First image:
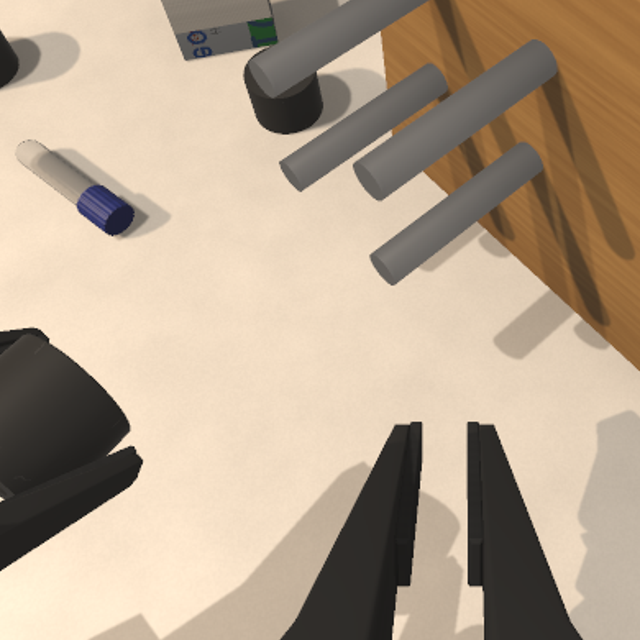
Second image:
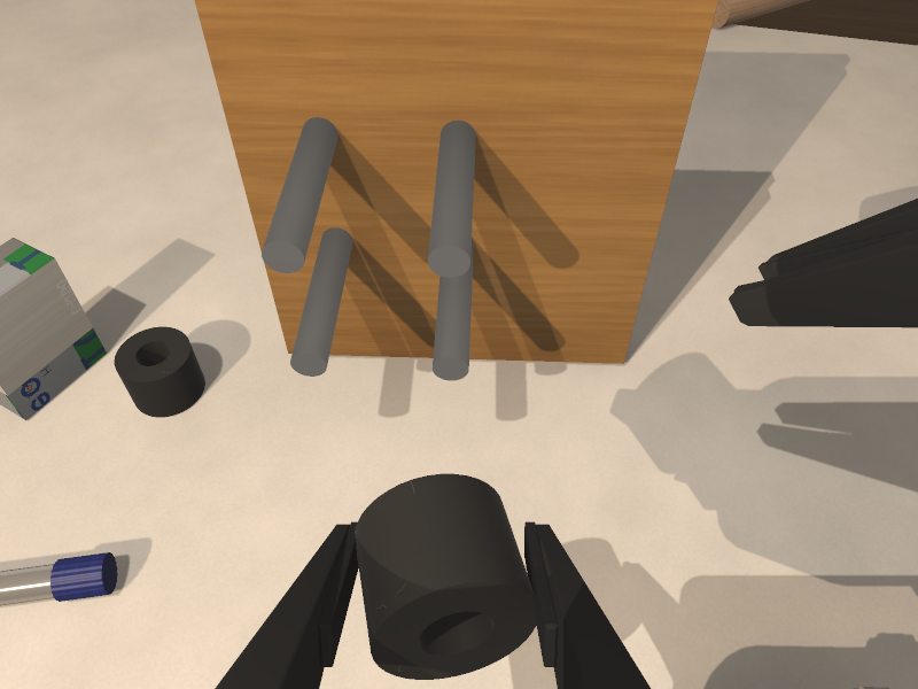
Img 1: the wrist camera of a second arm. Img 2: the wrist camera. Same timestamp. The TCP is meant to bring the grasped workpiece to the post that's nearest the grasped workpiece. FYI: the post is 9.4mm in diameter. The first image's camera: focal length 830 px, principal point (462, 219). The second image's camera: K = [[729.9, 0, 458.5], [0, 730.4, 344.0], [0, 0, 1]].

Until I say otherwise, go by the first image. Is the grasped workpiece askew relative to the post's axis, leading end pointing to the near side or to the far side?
Far side
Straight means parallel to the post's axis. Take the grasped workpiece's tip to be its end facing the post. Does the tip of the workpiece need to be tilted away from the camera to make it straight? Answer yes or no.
no
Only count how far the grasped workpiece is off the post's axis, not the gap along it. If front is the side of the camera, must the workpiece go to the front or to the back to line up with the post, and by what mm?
To the back, 1 mm.
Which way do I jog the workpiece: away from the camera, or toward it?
away
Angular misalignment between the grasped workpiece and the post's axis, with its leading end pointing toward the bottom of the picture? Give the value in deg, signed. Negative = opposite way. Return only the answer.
-8
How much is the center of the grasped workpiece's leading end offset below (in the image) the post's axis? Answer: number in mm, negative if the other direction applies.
0
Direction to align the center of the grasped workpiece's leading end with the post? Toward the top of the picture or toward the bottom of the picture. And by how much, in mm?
0 mm
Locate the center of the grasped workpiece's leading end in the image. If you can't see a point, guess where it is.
(77, 383)
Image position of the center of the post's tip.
(367, 181)
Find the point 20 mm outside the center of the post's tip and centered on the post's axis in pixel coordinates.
(286, 239)
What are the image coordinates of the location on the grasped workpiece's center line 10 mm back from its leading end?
(29, 428)
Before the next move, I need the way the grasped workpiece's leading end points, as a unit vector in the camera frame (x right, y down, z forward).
[0.53, -0.62, 0.58]
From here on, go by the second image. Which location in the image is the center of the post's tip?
(449, 261)
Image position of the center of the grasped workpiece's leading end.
(430, 524)
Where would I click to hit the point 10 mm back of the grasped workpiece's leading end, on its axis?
(443, 577)
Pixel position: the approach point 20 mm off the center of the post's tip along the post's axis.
(444, 328)
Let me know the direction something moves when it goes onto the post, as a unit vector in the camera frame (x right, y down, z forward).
[0.04, -0.75, 0.67]
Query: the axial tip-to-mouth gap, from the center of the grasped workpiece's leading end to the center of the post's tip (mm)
64
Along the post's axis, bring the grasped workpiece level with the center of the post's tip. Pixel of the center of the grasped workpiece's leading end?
(449, 258)
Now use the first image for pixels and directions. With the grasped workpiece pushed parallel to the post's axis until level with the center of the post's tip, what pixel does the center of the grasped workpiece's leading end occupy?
(367, 179)
